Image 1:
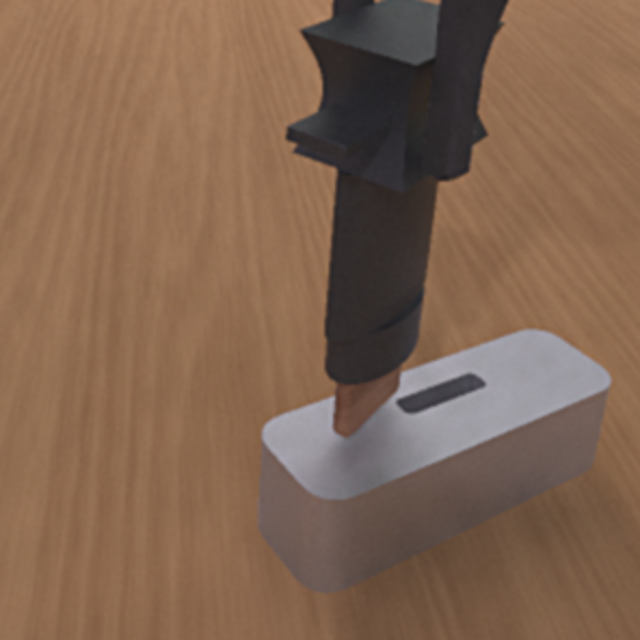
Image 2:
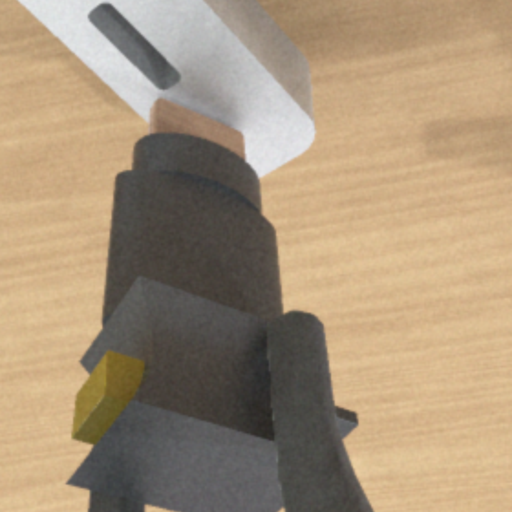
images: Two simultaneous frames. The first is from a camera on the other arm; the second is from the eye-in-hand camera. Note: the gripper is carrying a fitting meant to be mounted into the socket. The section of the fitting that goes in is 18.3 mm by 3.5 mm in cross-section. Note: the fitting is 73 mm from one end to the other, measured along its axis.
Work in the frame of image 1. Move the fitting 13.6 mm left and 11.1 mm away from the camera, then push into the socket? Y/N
No. That move goes the wrong way. Swing the fitting's rear end 3° away from the camera, pivoting on its leading end. Roll it 22° clockwise, as seen from its rear end. Shift the fitting 13.6 mm right and 11.1 mm away from the camera. Then guide it straight in.

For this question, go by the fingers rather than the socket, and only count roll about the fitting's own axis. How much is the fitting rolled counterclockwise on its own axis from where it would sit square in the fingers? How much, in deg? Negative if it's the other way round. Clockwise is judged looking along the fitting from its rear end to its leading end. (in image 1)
26

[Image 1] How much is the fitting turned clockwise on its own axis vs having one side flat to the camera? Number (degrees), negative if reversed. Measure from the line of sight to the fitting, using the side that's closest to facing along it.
29
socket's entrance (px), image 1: [442, 392]
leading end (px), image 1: [366, 409]
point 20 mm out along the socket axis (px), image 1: [454, 303]
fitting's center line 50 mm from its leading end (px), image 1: [392, 161]
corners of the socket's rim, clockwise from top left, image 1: [391, 401], [472, 371], [490, 385], [408, 416]
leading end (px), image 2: [197, 121]
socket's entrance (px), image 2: [135, 47]
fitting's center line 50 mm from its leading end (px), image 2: [198, 332]
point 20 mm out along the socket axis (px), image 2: [124, 117]
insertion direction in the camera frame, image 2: [0.01, -0.68, 0.73]
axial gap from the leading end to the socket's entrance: 2.2 mm
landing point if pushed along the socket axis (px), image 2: [198, 114]
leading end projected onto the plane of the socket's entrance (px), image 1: [365, 419]

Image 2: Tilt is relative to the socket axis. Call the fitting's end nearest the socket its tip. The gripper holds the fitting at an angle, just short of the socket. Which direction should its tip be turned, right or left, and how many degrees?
Right, 3 degrees

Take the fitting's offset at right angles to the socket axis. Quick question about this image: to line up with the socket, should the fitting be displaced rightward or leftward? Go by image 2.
It should be displaced leftward.
